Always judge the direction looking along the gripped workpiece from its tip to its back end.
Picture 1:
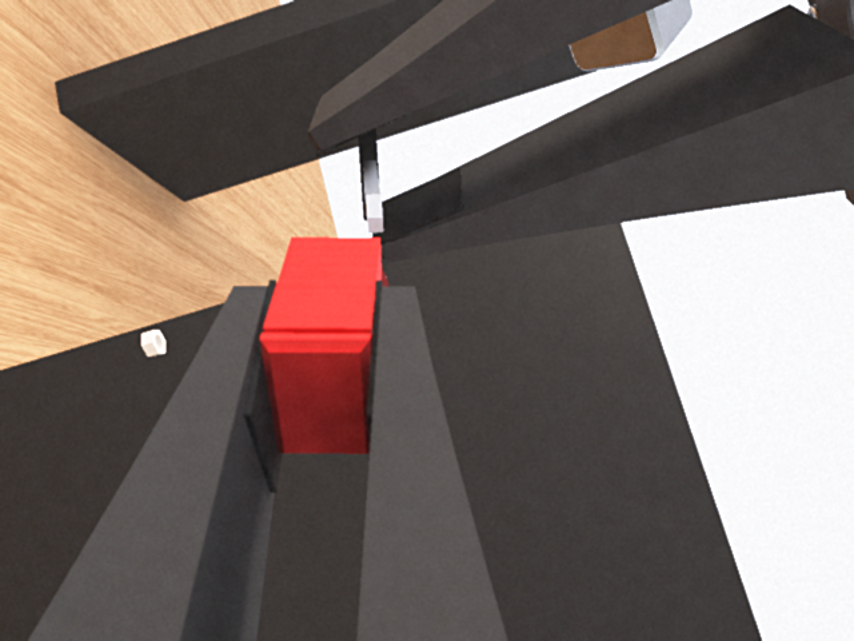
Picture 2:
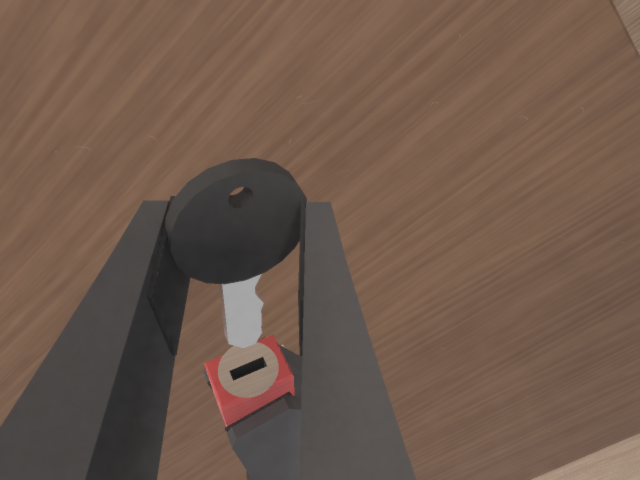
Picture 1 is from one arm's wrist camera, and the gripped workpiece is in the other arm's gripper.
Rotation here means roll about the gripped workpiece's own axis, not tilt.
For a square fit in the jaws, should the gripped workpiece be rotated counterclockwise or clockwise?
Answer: Counterclockwise
